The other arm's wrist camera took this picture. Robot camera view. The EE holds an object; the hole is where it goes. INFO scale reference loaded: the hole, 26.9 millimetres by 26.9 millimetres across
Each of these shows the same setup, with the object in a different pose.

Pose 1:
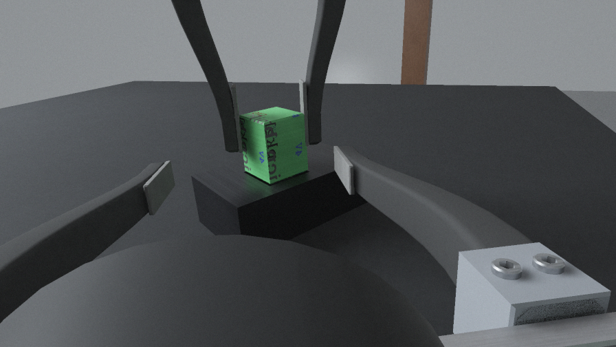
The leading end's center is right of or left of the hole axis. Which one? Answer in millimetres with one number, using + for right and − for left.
0
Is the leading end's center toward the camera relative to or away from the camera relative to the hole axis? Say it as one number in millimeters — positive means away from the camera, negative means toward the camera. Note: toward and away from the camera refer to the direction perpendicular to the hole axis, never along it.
0
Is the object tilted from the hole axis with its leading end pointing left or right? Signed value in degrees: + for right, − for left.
0.6
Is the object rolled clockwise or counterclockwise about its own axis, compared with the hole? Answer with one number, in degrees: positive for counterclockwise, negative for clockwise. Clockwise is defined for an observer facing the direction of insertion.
0.0
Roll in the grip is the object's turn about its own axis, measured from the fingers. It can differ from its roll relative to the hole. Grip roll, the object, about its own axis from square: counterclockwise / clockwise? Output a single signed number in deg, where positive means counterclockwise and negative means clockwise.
29.6
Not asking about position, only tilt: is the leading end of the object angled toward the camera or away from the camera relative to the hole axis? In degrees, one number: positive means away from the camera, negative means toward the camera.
0.4
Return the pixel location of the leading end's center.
x=276, y=171
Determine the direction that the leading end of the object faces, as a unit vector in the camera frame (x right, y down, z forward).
[0.06, 0.92, 0.39]
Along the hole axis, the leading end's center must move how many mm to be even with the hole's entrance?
0 mm

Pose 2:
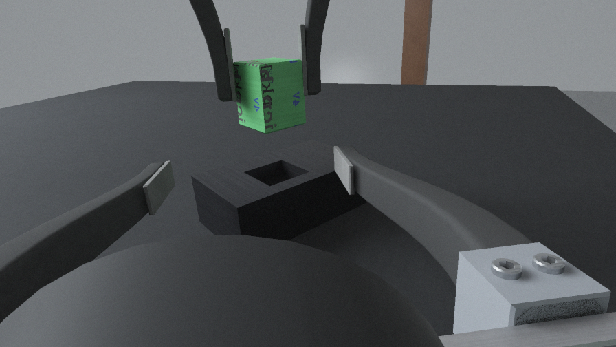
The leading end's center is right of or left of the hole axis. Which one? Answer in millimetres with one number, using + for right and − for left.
0
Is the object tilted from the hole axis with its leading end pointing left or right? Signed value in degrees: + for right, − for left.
0.0
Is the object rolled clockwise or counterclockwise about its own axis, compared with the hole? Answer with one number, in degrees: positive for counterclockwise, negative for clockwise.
0.0
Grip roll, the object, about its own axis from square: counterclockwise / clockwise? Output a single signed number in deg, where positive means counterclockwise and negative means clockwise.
31.2
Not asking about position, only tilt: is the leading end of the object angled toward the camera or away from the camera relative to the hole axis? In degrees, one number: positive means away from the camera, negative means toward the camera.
0.1
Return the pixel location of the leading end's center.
x=272, y=124
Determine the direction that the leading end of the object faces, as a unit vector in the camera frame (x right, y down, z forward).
[0.05, 0.92, 0.38]
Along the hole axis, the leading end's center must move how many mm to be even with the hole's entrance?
27 mm

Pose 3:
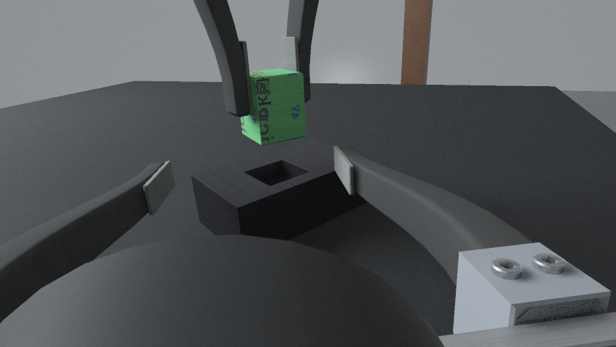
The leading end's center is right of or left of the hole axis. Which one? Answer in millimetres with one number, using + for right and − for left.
0
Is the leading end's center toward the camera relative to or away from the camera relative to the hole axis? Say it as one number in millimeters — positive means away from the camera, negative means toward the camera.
-2
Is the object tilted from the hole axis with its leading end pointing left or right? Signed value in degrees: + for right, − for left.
-0.1
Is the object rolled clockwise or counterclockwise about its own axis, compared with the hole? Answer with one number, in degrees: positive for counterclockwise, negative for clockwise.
-8.7
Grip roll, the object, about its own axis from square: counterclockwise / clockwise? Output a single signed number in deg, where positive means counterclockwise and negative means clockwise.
-8.7
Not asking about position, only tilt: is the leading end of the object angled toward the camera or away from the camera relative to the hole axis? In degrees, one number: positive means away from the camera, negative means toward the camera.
0.0
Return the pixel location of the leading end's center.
x=273, y=136
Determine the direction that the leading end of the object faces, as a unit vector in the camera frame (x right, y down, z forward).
[0.05, 0.92, 0.38]
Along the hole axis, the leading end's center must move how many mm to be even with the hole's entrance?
22 mm

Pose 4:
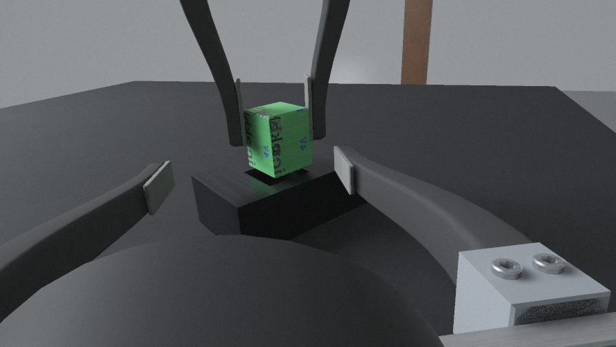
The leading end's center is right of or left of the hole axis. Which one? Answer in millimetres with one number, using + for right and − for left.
3
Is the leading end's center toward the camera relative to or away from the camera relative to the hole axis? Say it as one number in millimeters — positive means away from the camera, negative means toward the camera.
2
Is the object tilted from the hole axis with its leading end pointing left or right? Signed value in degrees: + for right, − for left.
0.9
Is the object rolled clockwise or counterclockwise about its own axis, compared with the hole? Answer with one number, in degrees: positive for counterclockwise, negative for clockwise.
0.0
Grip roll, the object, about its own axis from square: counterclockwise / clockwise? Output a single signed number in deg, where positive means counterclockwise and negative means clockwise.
30.4
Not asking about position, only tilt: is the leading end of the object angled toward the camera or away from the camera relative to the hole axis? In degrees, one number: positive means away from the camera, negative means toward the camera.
0.6
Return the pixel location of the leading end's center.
x=280, y=166
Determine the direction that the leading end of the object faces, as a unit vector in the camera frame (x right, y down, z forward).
[0.06, 0.92, 0.39]
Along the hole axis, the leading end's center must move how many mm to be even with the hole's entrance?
3 mm

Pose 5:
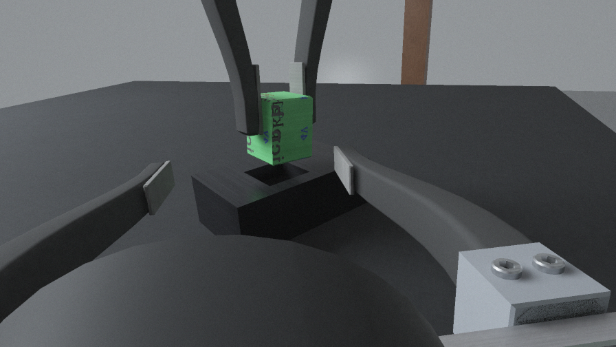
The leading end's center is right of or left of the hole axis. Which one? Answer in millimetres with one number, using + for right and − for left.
2
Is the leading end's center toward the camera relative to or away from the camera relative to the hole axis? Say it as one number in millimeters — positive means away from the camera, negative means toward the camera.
-1
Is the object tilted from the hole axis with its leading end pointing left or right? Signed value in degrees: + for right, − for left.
-3.6
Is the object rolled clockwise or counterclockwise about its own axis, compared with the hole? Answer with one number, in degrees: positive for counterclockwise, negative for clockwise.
-0.9
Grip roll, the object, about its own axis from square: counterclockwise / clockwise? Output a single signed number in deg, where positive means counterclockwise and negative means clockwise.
0.1
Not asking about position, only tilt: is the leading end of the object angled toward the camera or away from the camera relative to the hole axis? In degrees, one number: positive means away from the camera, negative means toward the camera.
-2.3
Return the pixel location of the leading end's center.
x=279, y=155
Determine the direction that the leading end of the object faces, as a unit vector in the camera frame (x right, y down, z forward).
[-0.01, 0.94, 0.34]
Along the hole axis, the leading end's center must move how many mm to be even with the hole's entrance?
10 mm

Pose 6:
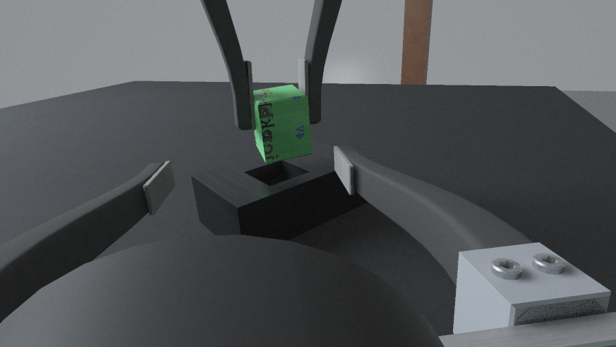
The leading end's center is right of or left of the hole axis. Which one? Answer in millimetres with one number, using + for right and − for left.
5
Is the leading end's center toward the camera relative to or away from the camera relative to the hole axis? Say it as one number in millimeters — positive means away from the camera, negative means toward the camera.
3
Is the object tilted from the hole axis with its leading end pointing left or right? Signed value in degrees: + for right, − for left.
2.2
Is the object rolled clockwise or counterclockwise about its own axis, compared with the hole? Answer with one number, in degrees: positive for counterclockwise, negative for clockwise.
-21.3
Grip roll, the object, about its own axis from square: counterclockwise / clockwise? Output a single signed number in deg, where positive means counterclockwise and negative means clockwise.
0.4
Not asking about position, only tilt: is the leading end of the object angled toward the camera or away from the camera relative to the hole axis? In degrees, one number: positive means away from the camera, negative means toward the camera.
5.2
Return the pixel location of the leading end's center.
x=283, y=150
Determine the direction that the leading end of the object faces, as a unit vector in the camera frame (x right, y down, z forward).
[0.08, 0.88, 0.47]
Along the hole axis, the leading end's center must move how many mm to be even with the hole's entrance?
11 mm

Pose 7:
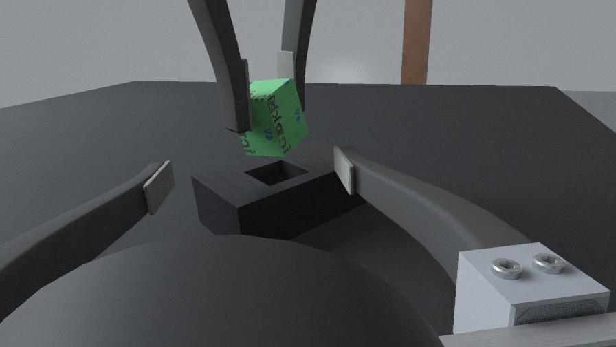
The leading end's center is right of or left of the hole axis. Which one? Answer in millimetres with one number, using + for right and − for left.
3
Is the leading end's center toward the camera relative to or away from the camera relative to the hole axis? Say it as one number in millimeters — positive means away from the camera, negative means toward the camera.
1
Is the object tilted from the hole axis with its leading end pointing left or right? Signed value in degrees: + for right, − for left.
12.7
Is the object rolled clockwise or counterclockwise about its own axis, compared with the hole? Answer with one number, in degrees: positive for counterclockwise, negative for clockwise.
20.2
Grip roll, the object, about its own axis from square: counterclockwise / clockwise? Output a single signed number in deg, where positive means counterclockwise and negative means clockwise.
10.0
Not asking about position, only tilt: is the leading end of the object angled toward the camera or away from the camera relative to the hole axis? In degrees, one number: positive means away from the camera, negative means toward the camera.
8.3
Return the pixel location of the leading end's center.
x=278, y=145
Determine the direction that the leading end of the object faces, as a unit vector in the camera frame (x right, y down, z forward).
[0.25, 0.82, 0.51]
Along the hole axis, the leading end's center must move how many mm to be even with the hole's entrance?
15 mm

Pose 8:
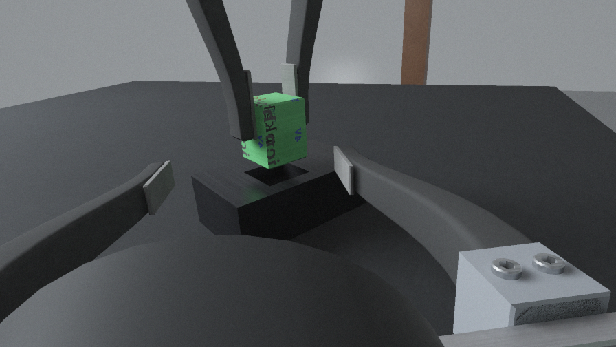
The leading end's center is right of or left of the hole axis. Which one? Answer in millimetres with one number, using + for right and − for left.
0
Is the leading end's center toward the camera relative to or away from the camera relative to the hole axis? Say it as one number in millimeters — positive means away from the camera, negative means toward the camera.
0
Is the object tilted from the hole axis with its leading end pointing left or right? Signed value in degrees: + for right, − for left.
0.0
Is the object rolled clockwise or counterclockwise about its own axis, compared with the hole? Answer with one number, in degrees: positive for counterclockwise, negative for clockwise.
0.0
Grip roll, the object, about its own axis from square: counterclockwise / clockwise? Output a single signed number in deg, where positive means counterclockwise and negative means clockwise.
0.0
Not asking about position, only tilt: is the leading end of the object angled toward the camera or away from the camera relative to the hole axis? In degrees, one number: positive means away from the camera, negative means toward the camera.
0.0
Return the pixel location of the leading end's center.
x=275, y=157
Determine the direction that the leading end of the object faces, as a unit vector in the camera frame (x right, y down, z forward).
[0.05, 0.92, 0.38]
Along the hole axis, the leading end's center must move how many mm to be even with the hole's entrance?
8 mm
